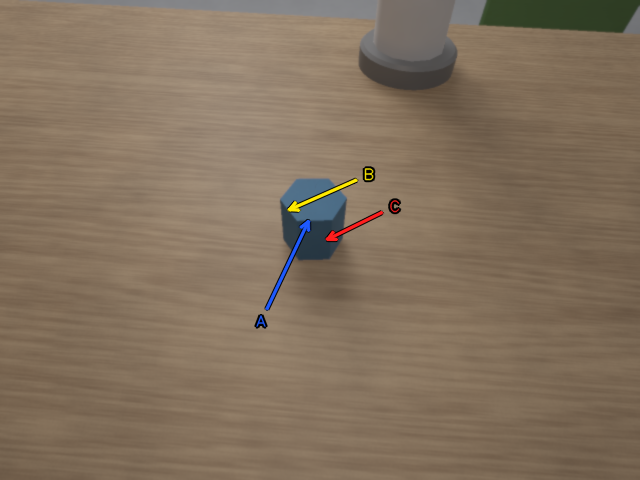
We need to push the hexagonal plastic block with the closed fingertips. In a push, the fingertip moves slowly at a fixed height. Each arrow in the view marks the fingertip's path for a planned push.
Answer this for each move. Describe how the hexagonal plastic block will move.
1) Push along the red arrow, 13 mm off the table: It slides, and turns clockwise by about 20° (seen from above).
